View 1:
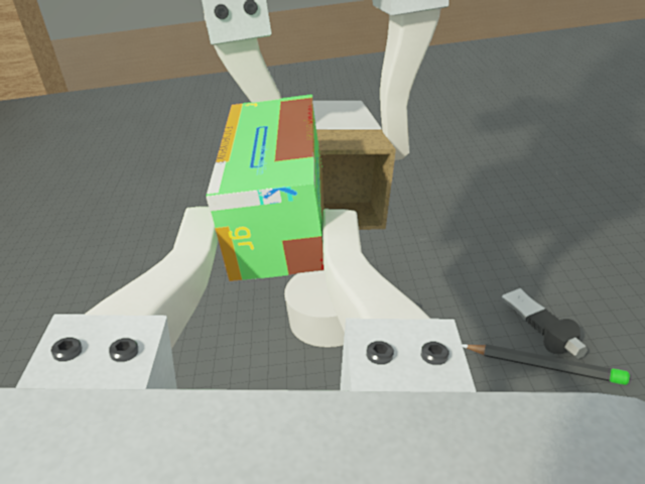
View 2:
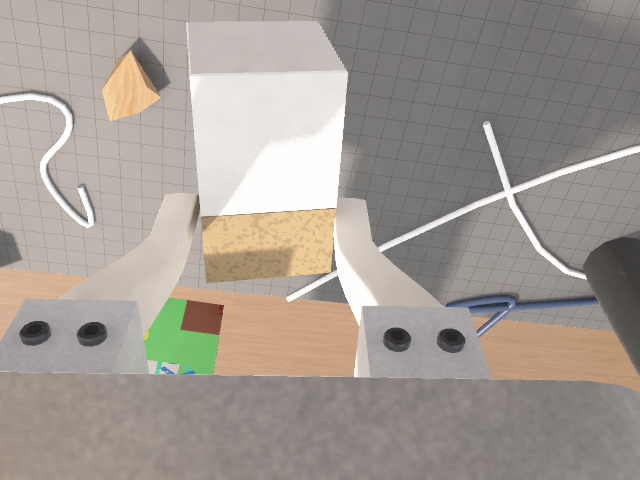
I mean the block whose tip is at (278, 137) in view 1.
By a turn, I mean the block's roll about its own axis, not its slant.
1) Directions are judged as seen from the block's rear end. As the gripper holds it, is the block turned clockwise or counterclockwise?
counterclockwise
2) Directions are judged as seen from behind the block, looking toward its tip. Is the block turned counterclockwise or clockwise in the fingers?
counterclockwise
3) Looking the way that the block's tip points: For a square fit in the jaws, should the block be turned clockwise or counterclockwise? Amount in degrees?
clockwise, 9°
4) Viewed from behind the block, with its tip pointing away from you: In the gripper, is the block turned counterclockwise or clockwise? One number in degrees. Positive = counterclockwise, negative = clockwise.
+9
